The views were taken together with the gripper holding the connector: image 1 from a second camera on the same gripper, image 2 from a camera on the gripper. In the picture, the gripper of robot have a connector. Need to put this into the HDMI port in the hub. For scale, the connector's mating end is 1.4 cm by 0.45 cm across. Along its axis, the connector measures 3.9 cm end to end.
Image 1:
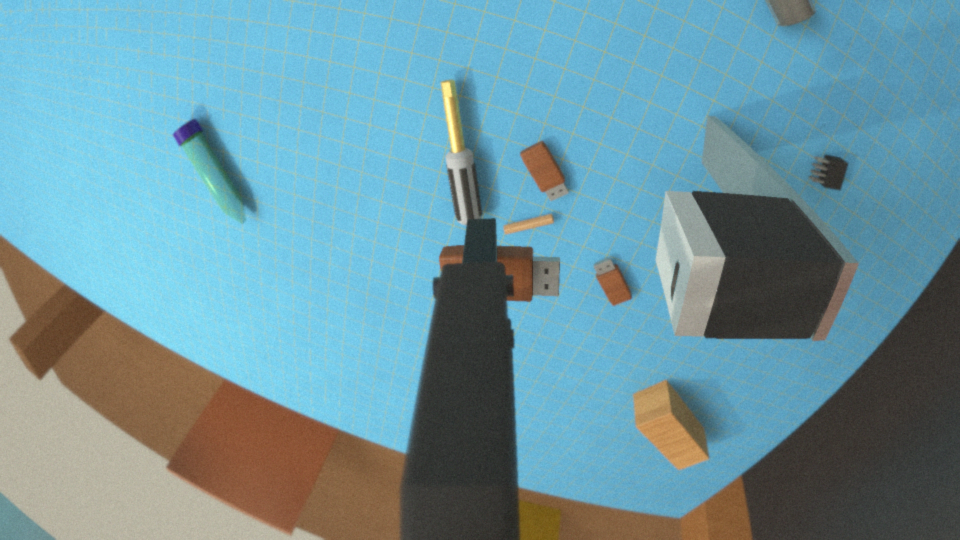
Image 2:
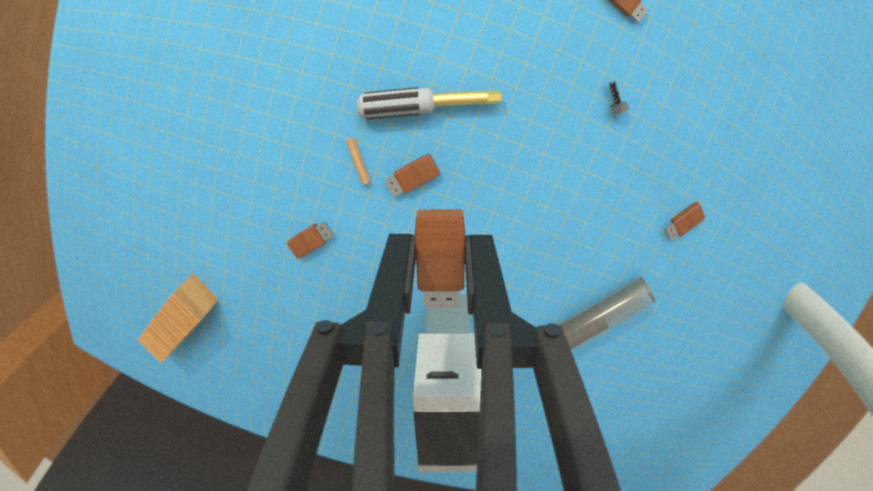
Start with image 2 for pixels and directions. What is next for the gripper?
It's lined up and straight, so push it straight in.
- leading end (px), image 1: (559, 275)
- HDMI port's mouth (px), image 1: (674, 279)
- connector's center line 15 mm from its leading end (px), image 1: (514, 274)
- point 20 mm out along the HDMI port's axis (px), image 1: (617, 277)
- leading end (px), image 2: (441, 304)
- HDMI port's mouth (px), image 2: (442, 375)
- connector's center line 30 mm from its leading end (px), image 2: (440, 237)
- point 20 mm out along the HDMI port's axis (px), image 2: (442, 341)
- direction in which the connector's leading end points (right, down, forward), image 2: [0.01, 0.91, 0.42]
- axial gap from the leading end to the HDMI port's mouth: 39 mm
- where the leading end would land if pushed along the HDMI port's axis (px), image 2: (442, 375)
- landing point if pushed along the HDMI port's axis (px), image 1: (674, 279)
